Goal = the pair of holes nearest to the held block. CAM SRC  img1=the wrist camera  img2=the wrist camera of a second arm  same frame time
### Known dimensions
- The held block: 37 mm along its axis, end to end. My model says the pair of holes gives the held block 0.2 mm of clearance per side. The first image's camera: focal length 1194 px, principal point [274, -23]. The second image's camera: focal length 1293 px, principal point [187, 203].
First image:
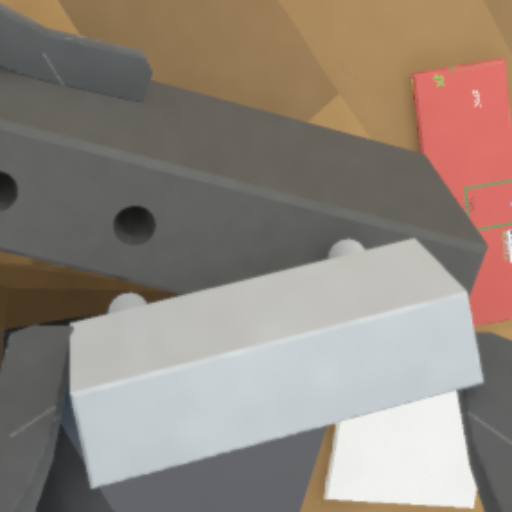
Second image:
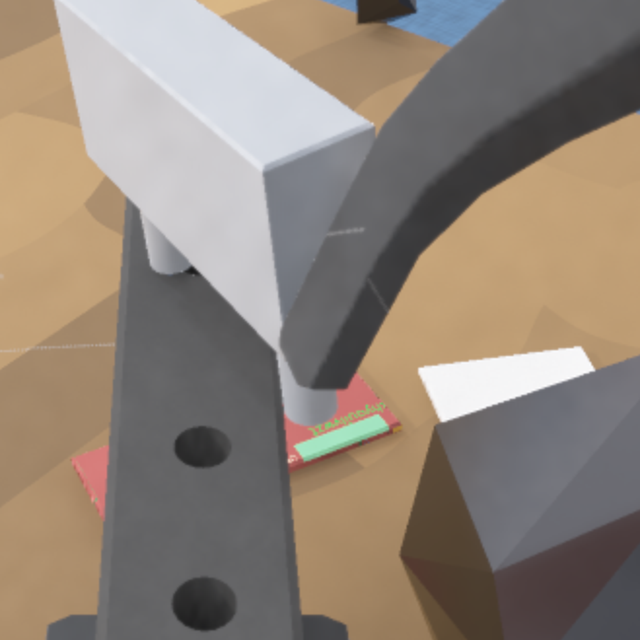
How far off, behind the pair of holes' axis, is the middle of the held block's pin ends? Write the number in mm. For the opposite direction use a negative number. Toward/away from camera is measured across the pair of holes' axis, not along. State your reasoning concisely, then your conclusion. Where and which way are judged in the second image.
The second image: leading end at [236, 331], pair of holes at [201, 345]
The first image: leading end at [238, 283], pair of holes at [242, 252]
Let g be the gap along the axis, d the offset away from the second image's camera, and s the offset to the right in the second image
s ≈ 4.1 mm
In the second image it looks 1.7 mm out along the axis: 0.75 g + 0.66 d - 0.01 s = 1.7
In the first image it looks -1.4 mm across the axis (right is positive): 0.86 d - 0.51 s = -1.4
Solving: g = 1.6 mm, d = 0.8 mm
Answer: 0.8
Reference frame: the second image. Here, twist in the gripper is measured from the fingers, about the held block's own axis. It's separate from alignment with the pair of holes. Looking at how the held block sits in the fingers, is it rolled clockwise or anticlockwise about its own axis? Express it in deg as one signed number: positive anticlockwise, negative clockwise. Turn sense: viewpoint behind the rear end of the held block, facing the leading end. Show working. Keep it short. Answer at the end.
Across its leading end, its midline runs from [216, 340] to [257, 321]
Square in the fingers, that would run from [214, 337] to [259, 324]
So it's rolled about 12° anticlockwise
Answer: 12
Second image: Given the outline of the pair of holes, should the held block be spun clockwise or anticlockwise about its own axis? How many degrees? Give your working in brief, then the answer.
Across its leading end, its midline runs from [216, 340] to [257, 321]
Matched to the pair of holes, that would run from [213, 333] to [260, 328]
So it's rolled about 28° anticlockwise
Answer: clockwise, 28°
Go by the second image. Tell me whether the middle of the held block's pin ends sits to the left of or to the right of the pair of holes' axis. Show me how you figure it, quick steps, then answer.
Leading end at [236, 331], pair of holes at [201, 345]
Gap along the axis ≈ 1.6 mm
Pushed straight in, it lands at [236, 341]
Its miss has a component of 35.2 px to the right
Scale that way ≈ 8.55 px/mm
Offset = 35.2 / 8.55 = 4.1 mm
Answer: right
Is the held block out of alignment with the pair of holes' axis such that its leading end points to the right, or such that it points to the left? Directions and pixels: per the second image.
right
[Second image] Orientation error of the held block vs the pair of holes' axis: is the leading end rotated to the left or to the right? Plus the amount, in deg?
right, 8°
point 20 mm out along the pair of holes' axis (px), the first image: [256, 318]
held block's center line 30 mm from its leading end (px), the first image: [273, 364]
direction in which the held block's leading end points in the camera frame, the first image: [-0.17, -0.07, 0.98]
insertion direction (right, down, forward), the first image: [-0.12, -0.20, 0.97]
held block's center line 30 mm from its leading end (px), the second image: [202, 110]
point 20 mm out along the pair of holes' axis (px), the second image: [202, 205]
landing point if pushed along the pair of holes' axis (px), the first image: [237, 278]
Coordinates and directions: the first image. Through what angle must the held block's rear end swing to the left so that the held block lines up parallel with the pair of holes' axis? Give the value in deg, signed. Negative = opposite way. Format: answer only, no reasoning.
4
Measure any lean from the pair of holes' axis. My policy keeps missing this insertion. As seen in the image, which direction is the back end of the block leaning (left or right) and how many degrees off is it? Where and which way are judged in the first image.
Right, 4 degrees
